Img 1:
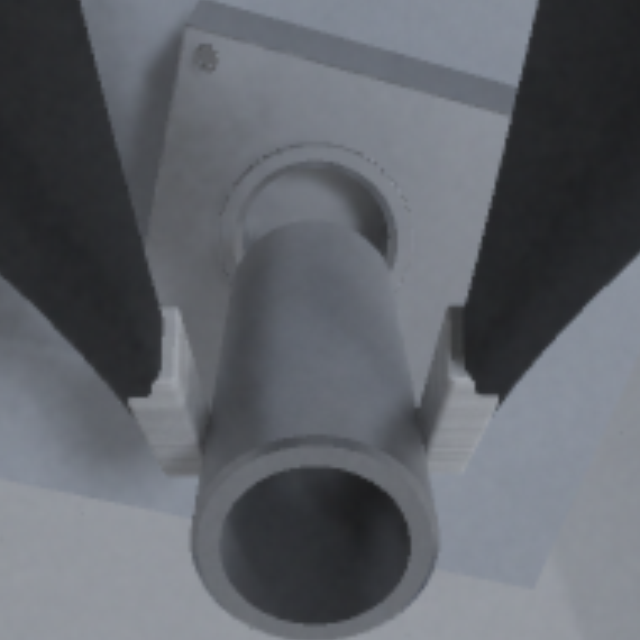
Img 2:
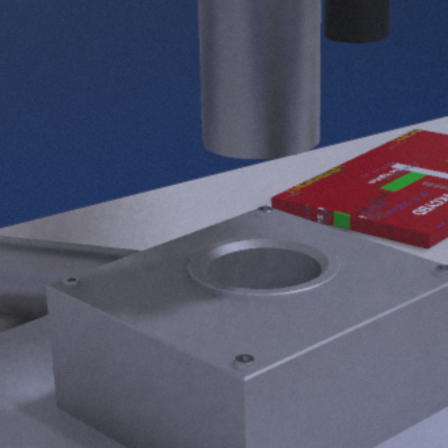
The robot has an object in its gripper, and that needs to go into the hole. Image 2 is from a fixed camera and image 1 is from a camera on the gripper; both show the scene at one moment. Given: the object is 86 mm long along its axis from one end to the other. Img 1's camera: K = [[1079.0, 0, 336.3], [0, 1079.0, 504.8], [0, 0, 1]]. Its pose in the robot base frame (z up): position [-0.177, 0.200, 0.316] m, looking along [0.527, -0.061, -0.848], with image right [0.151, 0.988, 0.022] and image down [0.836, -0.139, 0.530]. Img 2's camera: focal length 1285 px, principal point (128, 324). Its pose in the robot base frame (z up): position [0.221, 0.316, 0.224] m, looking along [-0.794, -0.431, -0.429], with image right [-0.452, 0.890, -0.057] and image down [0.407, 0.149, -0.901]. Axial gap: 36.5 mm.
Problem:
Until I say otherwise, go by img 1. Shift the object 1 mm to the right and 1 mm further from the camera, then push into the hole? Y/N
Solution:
Yes. It's already straight, so go ahead.
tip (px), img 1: (312, 301)
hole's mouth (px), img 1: (315, 244)
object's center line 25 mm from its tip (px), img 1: (313, 353)
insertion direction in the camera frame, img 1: [-0.02, -0.53, 0.85]
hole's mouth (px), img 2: (263, 263)
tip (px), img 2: (261, 140)
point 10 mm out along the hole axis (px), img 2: (263, 230)
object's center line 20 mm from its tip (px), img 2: (260, 69)
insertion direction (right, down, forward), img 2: [0.06, 0.90, 0.43]
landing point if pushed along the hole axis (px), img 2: (262, 261)
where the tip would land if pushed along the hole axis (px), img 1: (312, 241)
